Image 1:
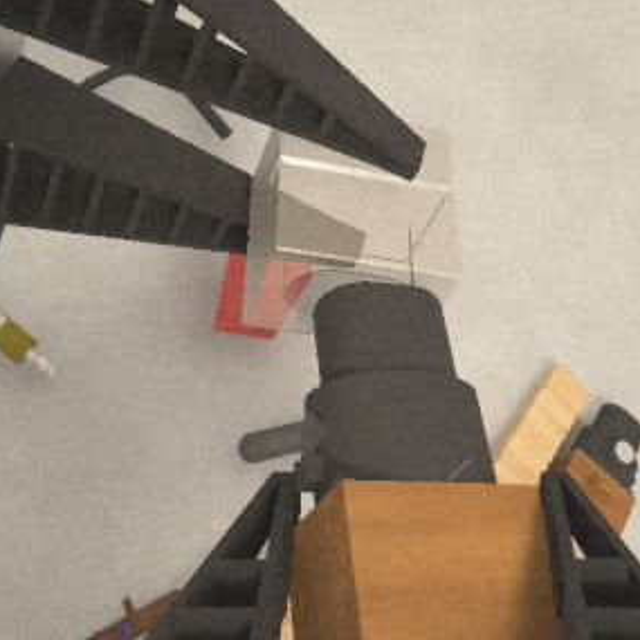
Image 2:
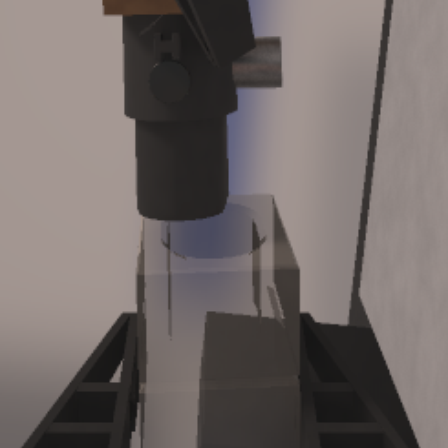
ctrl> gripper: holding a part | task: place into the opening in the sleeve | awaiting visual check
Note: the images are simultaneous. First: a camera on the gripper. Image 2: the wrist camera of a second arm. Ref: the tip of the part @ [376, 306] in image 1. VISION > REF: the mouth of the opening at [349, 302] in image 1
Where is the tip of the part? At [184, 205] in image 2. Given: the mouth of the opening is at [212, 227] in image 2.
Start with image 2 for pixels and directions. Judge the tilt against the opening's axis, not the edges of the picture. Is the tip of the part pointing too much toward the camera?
Yes
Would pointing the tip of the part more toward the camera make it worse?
Yes
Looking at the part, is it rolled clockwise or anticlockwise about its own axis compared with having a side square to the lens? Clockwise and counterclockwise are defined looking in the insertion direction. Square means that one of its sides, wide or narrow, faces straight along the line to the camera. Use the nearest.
Clockwise
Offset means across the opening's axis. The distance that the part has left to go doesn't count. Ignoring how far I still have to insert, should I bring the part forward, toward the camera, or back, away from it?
I should bring it forward.
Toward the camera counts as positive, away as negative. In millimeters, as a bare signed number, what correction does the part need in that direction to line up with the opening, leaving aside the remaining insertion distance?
3
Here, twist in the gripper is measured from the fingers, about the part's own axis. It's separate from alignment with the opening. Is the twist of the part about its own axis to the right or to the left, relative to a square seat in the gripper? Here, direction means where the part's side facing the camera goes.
Left
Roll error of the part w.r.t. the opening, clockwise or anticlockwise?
Clockwise
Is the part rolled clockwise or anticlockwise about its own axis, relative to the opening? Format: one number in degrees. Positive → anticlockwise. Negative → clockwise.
-8
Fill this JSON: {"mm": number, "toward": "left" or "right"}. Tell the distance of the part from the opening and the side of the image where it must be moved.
{"mm": 4, "toward": "right"}
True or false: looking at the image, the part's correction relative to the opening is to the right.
True
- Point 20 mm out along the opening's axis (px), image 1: [351, 420]
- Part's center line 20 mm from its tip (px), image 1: [397, 428]
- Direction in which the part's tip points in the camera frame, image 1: [-0.16, -0.73, 0.66]
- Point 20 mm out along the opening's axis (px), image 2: [210, 106]
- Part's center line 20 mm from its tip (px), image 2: [181, 83]
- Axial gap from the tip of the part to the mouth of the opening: 3 mm
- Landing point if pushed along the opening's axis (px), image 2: [184, 221]
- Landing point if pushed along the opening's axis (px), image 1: [376, 291]
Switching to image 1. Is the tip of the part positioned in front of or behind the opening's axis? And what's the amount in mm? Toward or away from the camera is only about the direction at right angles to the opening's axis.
3 mm in front
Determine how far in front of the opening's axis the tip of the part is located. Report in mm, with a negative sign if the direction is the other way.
3
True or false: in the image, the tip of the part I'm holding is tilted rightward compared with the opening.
False
